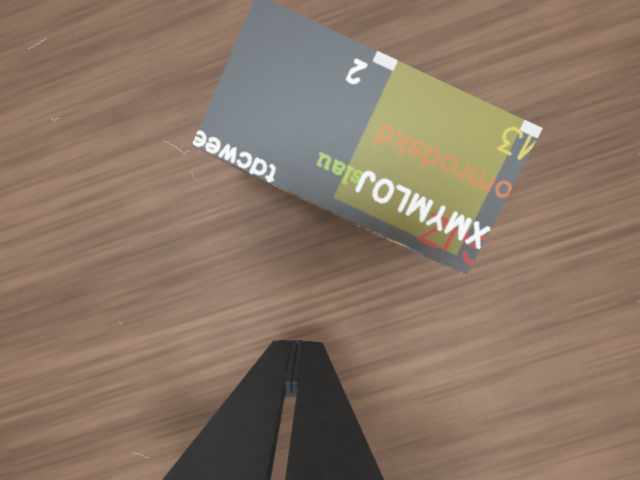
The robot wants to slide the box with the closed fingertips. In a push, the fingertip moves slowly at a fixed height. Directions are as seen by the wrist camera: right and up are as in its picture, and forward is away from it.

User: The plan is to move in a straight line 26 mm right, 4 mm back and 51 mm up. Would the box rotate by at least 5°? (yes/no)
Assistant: yes

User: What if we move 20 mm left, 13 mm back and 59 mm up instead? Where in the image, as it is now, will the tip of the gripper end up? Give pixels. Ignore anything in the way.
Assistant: (228, 160)

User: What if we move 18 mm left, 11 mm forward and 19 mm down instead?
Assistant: (252, 387)

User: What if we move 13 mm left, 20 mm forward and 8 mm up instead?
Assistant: (269, 309)
